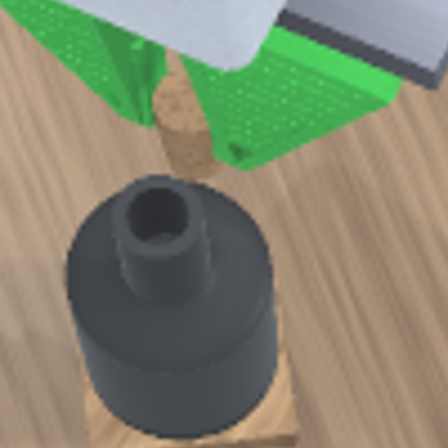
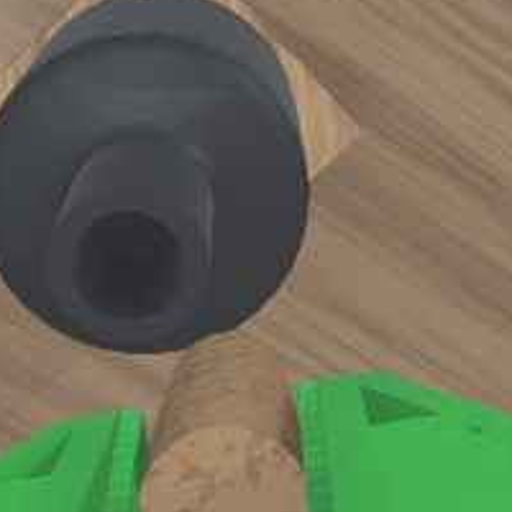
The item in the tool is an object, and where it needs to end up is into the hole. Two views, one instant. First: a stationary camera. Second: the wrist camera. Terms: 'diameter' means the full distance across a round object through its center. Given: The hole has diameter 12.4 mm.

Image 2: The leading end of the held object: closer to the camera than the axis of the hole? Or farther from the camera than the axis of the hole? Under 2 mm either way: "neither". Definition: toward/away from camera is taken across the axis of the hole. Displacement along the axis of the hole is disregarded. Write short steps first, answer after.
Image 2: leading end at (229, 388), hole at (128, 265)
Image 1: leading end at (196, 157), hole at (157, 216)
Let g be the gap along the axis, d the offset away from image 2's camera, and s the offset to the right in image 2
s ≈ 10.9 mm
In image 2 it looks 8.4 mm out along the axis: 0.3 g + 0.95 d - 0.1 s = 8.4
In image 1 it looks 9.4 mm out along the axis: 0.4 g - 0.56 d - 0.73 s = 9.4
Solving: g = 39.8 mm, d = -2.6 mm
Final answer: Closer
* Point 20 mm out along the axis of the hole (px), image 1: (150, 174)
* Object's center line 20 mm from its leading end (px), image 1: (189, 109)
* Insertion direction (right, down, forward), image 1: [0.21, 0.43, 0.88]
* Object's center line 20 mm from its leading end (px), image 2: (226, 486)
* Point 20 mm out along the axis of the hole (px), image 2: (114, 325)
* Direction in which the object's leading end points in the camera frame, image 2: [-0.06, -0.24, 0.97]
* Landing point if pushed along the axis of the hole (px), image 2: (230, 255)
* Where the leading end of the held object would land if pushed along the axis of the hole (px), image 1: (207, 242)
